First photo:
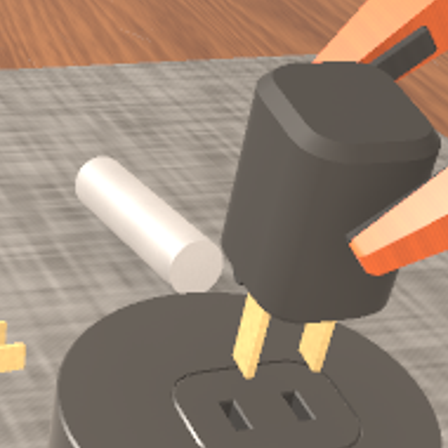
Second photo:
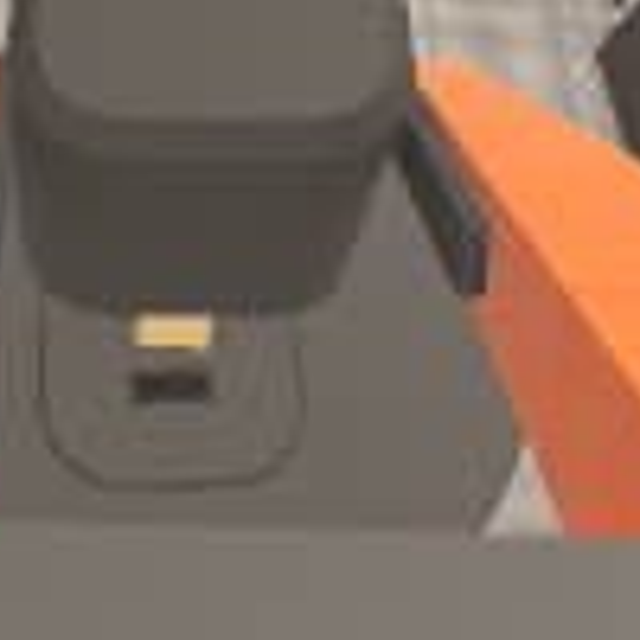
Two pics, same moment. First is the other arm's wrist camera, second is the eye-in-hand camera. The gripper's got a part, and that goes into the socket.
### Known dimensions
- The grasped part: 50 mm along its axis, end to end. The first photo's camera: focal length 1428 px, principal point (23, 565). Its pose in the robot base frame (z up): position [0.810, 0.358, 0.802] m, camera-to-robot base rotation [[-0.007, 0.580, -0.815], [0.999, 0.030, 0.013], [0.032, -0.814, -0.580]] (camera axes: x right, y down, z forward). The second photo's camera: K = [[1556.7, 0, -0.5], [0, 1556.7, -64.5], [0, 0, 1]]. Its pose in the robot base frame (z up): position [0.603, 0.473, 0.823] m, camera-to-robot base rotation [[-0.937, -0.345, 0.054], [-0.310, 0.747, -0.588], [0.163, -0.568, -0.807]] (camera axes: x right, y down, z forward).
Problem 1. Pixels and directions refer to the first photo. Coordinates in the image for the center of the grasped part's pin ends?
(275, 364)
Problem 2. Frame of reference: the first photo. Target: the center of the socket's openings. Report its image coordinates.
(266, 410)
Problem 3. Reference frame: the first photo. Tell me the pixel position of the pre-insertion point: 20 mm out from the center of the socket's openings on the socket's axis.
(292, 320)
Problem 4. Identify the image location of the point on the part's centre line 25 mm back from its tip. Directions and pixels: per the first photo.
(310, 243)
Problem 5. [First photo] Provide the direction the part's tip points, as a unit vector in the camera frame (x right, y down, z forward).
[-0.10, 0.69, 0.72]
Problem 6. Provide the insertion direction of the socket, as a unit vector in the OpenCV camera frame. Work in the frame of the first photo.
[-0.10, 0.69, 0.72]
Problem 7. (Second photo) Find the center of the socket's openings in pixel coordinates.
(165, 324)
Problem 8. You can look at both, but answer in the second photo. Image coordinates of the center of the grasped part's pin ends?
(170, 276)
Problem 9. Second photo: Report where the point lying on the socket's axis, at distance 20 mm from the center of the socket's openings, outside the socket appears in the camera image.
(176, 243)
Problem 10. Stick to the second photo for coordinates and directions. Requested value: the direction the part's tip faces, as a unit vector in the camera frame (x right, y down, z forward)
[0.04, 0.57, 0.82]
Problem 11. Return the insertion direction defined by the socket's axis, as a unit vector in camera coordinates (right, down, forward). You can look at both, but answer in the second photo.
[0.04, 0.57, 0.82]
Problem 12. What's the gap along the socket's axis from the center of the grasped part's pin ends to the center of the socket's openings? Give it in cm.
1.1 cm
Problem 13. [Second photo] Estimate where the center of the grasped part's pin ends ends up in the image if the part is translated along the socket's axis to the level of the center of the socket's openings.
(164, 316)
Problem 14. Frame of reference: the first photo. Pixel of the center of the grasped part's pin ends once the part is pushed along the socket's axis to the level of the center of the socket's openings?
(262, 410)
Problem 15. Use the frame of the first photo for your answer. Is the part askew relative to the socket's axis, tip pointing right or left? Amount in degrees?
0°
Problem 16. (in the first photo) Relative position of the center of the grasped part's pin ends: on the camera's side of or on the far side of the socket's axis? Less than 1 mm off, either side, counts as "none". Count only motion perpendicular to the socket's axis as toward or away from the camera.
none
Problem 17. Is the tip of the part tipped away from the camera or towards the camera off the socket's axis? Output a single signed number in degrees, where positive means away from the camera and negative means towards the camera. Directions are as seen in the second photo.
0
